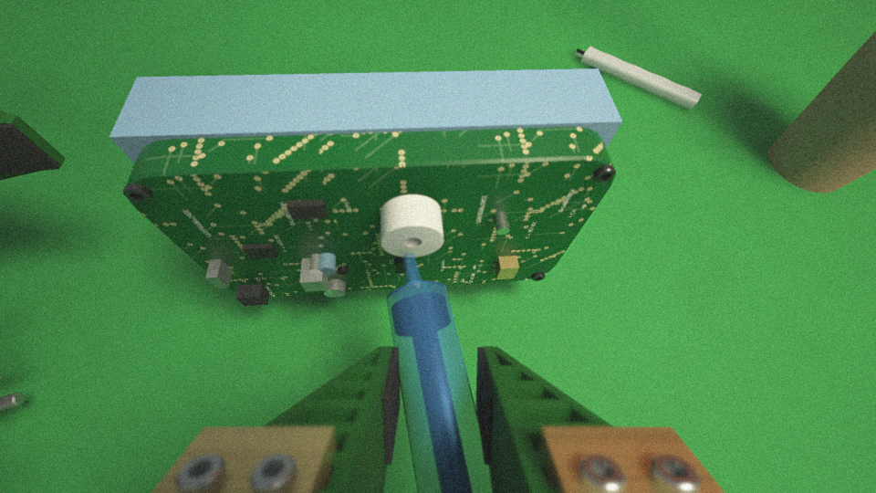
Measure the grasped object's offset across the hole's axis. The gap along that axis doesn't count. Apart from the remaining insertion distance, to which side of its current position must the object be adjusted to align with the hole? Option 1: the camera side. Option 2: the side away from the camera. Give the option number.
1
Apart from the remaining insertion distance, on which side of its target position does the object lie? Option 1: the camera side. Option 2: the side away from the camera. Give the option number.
2
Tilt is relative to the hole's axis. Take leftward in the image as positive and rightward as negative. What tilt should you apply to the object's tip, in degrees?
-7°
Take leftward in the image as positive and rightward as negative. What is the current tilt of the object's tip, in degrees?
7°
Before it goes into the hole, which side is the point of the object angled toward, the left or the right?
It's angled toward the left.
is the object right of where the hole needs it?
no
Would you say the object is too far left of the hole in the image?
Yes
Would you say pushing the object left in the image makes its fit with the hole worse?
Yes
